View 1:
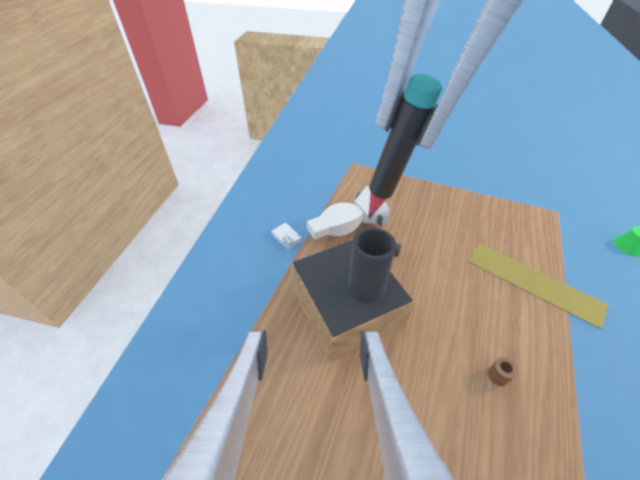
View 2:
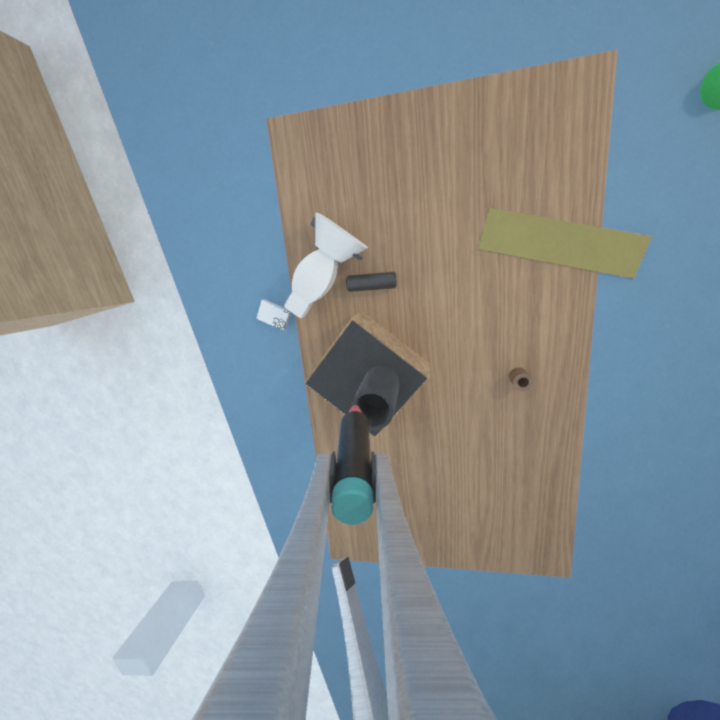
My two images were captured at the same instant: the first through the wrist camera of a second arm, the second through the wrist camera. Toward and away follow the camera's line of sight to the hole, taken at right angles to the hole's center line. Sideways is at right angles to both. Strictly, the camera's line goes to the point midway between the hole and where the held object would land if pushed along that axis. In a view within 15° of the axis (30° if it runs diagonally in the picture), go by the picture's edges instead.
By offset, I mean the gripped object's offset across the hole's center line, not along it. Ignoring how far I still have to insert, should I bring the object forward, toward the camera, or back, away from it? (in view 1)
I should bring it forward.

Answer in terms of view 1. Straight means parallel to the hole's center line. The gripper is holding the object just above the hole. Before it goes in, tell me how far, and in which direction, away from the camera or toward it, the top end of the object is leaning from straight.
2.7 degrees, toward the camera

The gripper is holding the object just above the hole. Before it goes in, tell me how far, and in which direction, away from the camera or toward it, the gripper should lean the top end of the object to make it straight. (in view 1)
2.7 degrees, away from the camera

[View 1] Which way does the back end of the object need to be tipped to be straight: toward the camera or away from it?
The back end needs to be tipped away from the camera.

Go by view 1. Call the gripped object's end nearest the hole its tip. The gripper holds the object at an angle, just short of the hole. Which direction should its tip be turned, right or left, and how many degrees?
Right, 10.1 degrees

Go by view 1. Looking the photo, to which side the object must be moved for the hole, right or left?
Right

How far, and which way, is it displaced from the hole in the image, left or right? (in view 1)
6.2 mm left

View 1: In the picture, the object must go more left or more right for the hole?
More right
